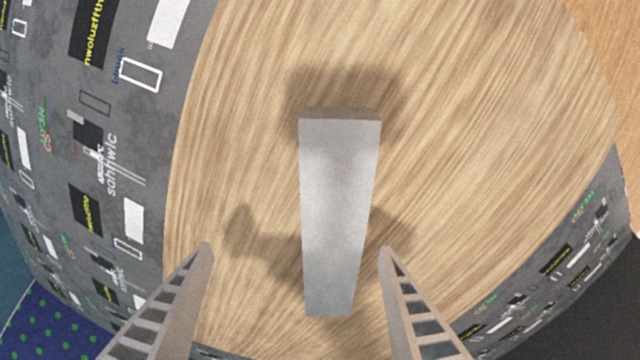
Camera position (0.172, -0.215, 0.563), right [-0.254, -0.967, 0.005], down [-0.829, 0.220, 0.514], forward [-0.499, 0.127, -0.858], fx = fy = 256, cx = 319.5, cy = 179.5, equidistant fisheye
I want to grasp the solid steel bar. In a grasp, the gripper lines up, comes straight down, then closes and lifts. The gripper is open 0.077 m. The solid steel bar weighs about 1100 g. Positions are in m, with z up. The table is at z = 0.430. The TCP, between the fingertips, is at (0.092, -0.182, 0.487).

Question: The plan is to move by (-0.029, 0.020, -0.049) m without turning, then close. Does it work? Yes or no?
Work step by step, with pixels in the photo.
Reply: Open fingertips: (229, 232) and (340, 235)
Their height above the table: 0.008 m
Way in: a finger hits the solid steel bar at (347, 257).
Answer: No
